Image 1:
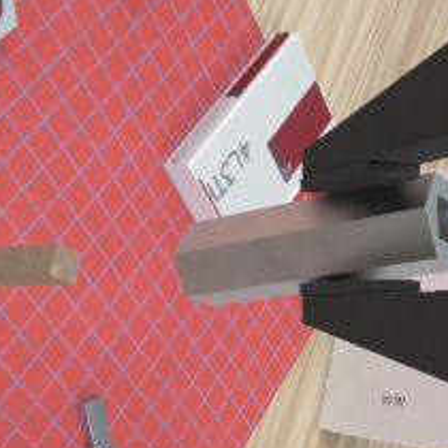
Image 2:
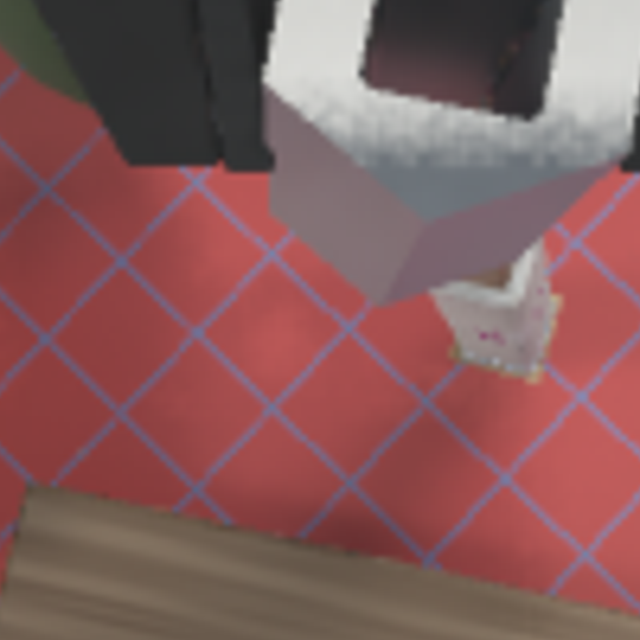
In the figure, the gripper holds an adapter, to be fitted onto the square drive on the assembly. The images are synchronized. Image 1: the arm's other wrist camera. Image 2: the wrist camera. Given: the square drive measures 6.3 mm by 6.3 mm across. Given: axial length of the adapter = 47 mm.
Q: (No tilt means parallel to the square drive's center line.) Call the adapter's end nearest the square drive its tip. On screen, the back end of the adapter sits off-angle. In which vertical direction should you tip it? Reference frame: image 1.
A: Down

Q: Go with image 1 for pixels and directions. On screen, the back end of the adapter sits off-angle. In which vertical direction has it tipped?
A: Up

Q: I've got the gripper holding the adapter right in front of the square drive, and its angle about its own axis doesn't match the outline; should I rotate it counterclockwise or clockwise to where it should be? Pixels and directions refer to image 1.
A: Rotate it 4.6° clockwise.

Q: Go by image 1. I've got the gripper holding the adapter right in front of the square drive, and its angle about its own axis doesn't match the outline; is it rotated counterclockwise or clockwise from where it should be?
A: It's rotated 4.6° counterclockwise from where it should be.

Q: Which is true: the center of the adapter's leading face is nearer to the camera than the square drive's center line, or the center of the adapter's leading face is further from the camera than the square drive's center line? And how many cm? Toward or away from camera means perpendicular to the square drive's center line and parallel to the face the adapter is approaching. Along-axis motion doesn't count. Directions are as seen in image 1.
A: Further, 0.45 cm

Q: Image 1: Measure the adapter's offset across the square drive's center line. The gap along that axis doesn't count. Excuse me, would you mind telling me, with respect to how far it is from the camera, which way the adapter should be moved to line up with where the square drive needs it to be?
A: Nearer the camera

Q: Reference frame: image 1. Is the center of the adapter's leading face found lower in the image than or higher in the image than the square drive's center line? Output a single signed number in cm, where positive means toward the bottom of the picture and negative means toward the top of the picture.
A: 0.14

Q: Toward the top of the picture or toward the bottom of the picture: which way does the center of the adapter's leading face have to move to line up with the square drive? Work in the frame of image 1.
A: Up

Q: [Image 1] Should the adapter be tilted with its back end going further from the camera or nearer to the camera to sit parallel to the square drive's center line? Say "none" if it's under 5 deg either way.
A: none
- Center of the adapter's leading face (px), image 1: x=200, y=265
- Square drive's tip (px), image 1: x=66, y=264
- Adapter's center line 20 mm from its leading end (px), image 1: x=294, y=248
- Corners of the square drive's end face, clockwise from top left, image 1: x=56, y=243, x=81, y=253, x=75, y=285, x=50, y=275
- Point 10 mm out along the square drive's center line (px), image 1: x=103, y=262
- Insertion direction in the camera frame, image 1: [-0.83, 0.00, 0.56]
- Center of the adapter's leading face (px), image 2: x=407, y=166
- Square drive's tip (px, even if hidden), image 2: x=451, y=156
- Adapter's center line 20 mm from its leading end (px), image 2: x=426, y=116
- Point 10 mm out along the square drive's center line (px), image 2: x=443, y=133
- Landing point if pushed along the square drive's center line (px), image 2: x=435, y=228
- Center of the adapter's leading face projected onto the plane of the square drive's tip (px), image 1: x=84, y=270

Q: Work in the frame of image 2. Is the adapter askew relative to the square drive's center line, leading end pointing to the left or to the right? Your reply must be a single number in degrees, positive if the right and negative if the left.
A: -6.1

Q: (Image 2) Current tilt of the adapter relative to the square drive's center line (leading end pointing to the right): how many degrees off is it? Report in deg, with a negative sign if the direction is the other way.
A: -6.1
